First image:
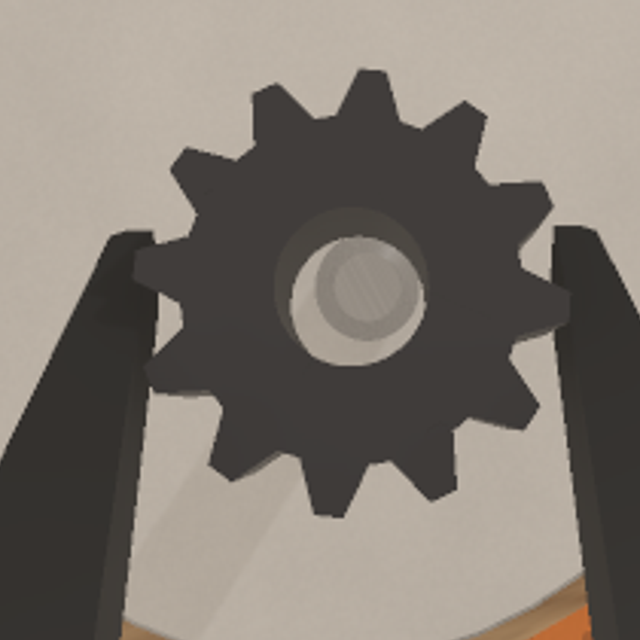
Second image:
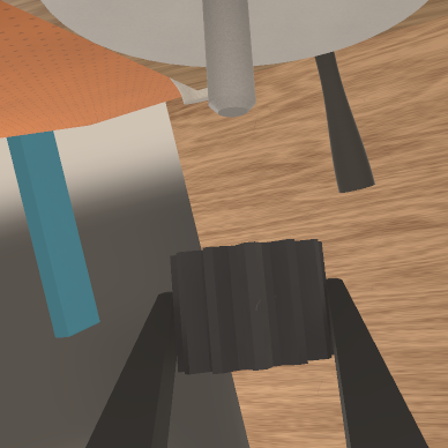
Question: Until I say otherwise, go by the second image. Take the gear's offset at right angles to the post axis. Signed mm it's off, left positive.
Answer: -1 mm

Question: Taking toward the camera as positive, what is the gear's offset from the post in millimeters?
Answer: 2 mm

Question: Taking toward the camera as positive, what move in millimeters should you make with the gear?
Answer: -2 mm

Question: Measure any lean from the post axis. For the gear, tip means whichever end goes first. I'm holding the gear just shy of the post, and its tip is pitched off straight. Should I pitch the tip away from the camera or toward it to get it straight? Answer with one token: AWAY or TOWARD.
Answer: AWAY

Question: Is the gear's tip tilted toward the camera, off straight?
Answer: Yes.
